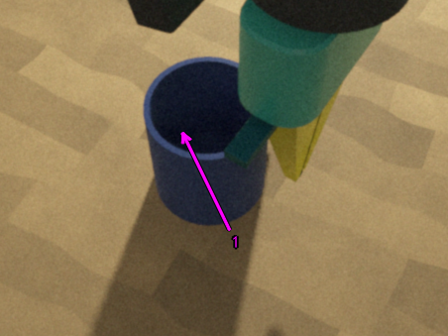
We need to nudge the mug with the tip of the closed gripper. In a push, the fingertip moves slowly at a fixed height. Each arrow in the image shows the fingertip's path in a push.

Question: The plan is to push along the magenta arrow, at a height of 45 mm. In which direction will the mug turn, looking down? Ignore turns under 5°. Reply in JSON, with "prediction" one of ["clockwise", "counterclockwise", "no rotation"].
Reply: {"prediction": "clockwise"}

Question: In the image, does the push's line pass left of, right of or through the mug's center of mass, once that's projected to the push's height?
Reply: Left of it

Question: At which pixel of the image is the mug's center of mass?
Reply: (215, 142)

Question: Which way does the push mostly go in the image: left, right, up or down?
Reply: up

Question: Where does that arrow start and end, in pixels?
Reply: From (229, 229) to (183, 133)
